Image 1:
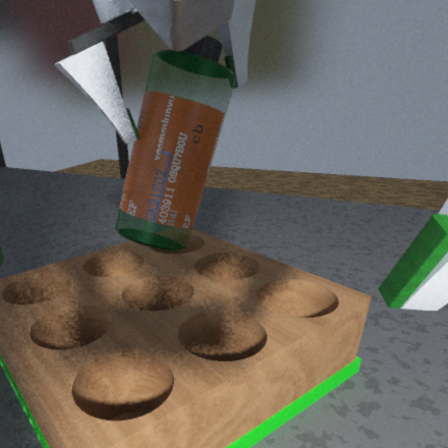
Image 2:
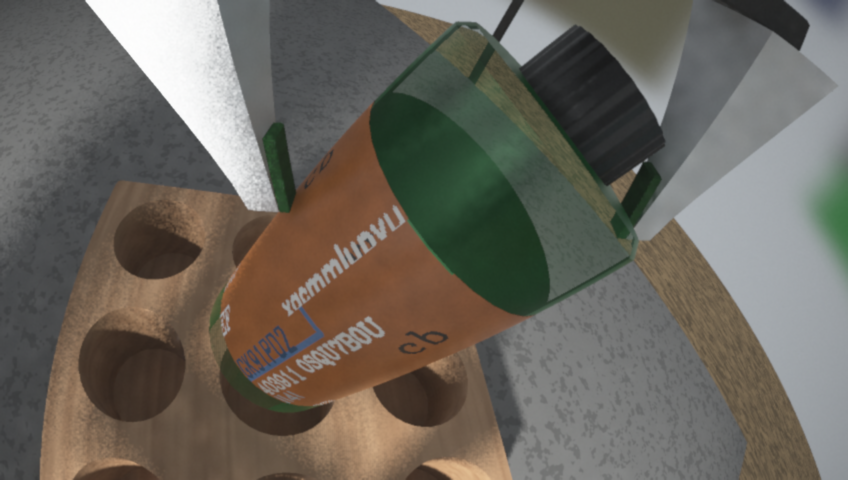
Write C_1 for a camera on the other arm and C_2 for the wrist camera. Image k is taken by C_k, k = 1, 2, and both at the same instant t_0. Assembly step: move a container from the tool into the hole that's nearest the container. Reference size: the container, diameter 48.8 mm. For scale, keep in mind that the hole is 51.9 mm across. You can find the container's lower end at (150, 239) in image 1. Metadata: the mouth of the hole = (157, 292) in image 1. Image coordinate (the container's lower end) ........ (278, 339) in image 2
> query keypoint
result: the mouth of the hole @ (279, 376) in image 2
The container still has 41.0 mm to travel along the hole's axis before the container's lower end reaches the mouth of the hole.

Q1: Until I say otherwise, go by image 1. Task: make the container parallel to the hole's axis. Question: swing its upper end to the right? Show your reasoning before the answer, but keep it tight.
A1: Leading end at (150, 239)
50 mm back along its center line: (170, 160)
If it were straight, that would be at (144, 159)
The difference has a component of 26.1 px to the right
At about 1.66 px/mm, that's 26.1 / 1.66 = 15.7 mm
Its upper end leans asin(15.7 / 50) = 18° that way, so its leading end points to the left
So: no
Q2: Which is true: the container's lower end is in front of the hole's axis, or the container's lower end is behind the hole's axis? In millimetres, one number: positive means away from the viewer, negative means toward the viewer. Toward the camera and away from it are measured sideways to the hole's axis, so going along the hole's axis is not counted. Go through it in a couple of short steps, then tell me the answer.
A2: Image 1: leading end at (150, 239), hole at (157, 292)
Image 2: leading end at (278, 339), hole at (279, 376)
Let g be the gap along the axis, d the offset away from image 1's camera, and s the offset to the right in image 1
s ≈ -2.1 mm
In image 1 it looks 35.2 mm out along the axis: 0.88 g + 0.48 d = 35.2
In image 2 it looks 11.9 mm out along the axis: 0.31 g + 0.89 d - 0.32 s = 11.9
Solving: g = 40.9 mm, d = -1.6 mm
So: -1.6
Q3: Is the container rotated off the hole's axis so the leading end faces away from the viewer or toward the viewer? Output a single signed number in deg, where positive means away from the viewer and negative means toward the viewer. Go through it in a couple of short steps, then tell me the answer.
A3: If it were straight, the container would be seen about 69° from end-on
It's seen about 78° from end-on
Its upper end leans 78 - 69 = 9° away from the viewer, so its leading end points toward the viewer
So: -9
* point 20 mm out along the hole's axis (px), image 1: (155, 266)
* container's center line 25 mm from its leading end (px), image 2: (315, 312)
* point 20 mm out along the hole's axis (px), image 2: (282, 360)
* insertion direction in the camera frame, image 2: [-0.40, 0.63, 0.66]
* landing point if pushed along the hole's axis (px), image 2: (272, 377)
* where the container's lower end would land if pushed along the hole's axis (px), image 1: (154, 293)
